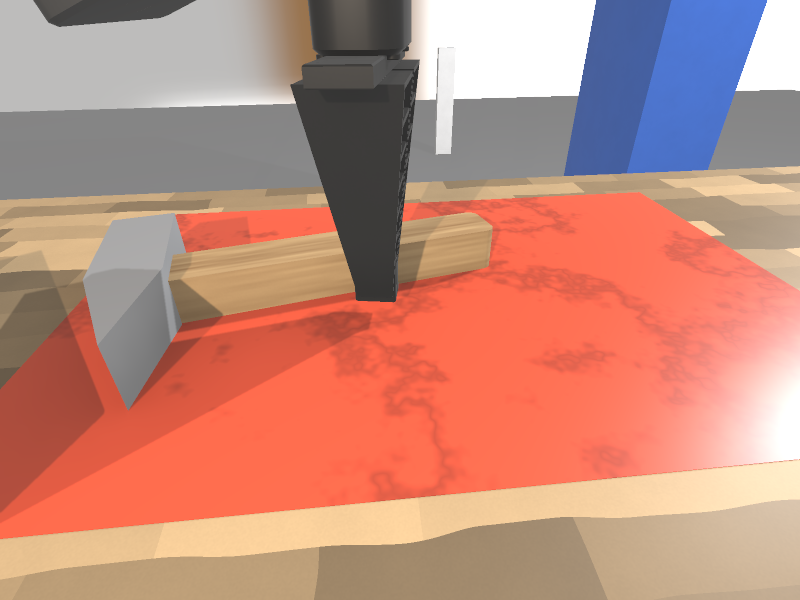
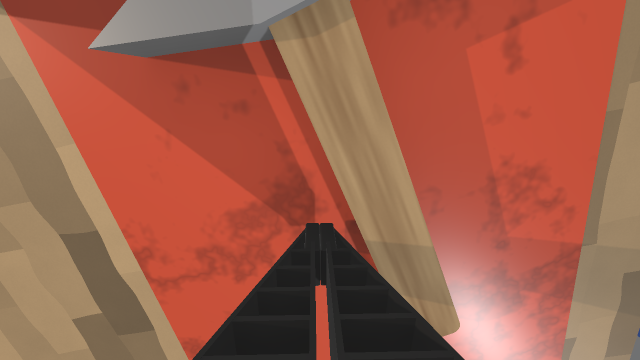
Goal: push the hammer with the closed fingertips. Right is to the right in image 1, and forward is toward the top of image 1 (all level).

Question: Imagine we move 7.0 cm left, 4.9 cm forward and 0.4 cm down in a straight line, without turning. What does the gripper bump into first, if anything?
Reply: The hammer
